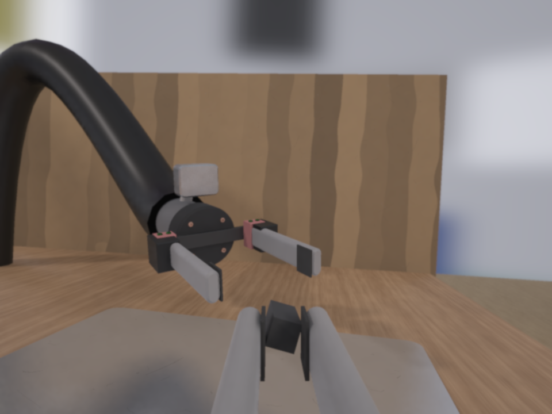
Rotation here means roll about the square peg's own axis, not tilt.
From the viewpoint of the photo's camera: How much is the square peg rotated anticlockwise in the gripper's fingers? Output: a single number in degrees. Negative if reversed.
-16.5
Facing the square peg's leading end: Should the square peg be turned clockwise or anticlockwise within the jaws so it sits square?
clockwise
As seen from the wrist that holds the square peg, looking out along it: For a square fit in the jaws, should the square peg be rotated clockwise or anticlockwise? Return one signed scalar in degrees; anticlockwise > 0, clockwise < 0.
16.5
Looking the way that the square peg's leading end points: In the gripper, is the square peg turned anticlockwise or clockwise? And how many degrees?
16.5 degrees clockwise
